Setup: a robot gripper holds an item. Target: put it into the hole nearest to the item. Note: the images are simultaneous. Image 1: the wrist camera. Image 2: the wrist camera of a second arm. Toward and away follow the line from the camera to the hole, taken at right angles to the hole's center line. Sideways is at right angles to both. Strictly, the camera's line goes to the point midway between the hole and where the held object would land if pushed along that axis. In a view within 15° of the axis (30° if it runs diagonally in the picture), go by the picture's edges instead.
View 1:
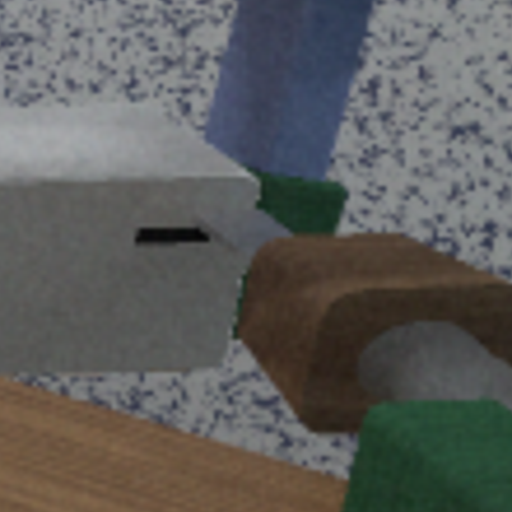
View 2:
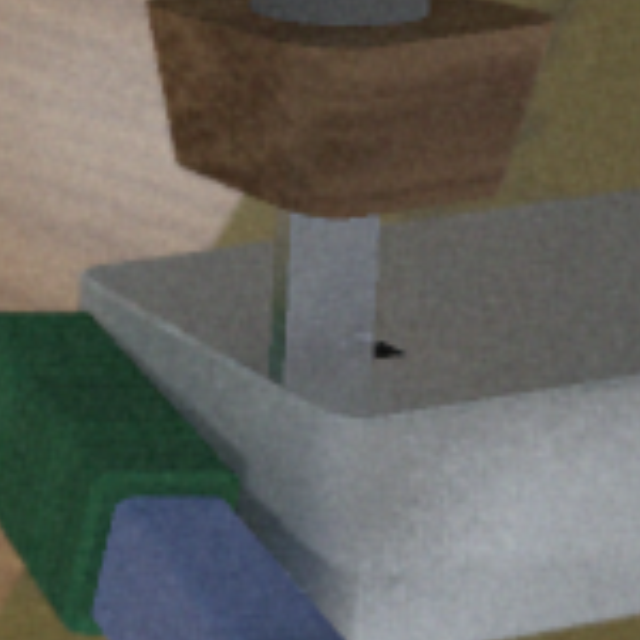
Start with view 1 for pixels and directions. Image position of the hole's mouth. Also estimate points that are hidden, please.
(173, 235)

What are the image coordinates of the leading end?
(225, 215)

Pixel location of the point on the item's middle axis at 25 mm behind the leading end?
(435, 376)

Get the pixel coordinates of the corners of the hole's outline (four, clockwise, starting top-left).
(137, 228), (211, 226), (208, 242), (134, 244)

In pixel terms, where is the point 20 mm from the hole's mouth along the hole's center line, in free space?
(322, 357)

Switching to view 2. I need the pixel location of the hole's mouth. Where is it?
(348, 355)

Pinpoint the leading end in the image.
(319, 378)

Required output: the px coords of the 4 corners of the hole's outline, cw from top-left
(289, 355), (381, 341), (407, 354), (313, 369)

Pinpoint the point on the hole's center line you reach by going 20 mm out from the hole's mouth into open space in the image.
(373, 47)

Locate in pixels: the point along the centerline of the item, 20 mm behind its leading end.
(335, 60)

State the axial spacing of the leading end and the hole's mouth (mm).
0.2 mm

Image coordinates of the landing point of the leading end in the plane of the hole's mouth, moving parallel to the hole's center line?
(319, 381)

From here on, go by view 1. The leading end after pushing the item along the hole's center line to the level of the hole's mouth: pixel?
(223, 214)

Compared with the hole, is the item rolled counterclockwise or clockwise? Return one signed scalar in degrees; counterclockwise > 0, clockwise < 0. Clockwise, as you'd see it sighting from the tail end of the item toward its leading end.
0

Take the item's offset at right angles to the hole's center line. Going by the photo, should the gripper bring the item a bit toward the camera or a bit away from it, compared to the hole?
A bit toward the camera, 1.9 mm.

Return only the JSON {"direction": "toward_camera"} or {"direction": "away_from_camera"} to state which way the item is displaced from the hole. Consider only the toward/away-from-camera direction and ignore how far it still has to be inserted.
{"direction": "away_from_camera"}
